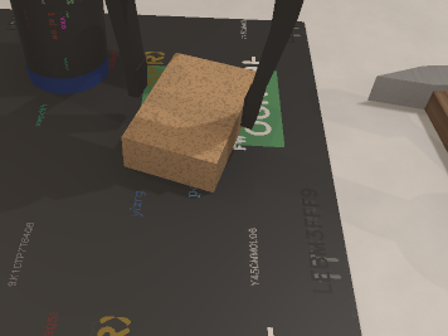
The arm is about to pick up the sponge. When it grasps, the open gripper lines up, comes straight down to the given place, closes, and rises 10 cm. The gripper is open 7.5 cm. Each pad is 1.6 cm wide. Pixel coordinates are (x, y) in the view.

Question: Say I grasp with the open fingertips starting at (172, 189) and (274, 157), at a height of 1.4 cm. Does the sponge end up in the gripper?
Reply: No
